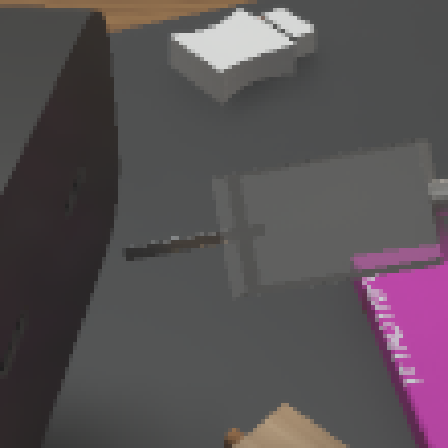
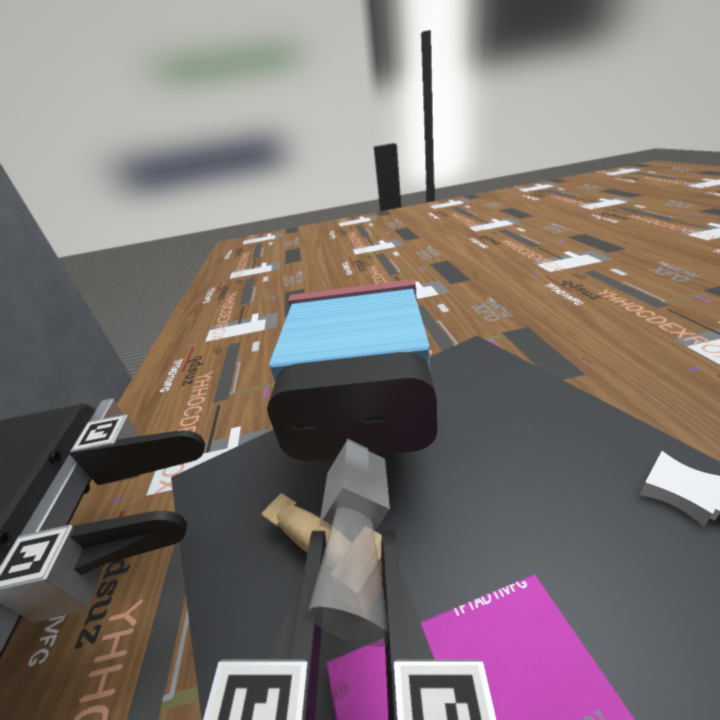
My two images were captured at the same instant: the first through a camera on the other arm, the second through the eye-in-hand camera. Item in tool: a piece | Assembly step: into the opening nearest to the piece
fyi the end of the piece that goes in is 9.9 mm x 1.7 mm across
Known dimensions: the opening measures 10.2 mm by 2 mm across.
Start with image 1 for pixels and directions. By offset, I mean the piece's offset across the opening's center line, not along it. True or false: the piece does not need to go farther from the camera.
False

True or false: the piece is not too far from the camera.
True

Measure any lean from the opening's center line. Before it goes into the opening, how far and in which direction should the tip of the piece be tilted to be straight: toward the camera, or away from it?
9° toward the camera

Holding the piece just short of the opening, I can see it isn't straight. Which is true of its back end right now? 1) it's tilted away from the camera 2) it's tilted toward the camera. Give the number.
2

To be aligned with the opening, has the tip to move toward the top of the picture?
Yes

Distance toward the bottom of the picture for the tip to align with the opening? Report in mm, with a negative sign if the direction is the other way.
-7.8

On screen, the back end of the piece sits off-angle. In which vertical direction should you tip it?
Down

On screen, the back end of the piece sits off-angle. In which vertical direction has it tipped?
Up

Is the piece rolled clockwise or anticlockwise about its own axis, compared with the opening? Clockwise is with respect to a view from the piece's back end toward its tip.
Clockwise

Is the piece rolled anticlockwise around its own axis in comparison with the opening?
No
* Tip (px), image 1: [134, 252]
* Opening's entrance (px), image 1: [74, 192]
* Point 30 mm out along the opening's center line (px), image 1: [282, 208]
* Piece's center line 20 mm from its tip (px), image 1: [273, 228]
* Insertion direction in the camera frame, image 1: [-0.98, -0.06, 0.17]
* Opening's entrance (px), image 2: [373, 419]
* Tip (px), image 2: [356, 445]
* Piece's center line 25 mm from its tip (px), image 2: [355, 482]
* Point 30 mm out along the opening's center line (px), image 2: [375, 477]
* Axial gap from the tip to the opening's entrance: 10.2 mm
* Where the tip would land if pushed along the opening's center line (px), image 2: [357, 427]
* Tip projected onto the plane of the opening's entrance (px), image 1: [63, 246]
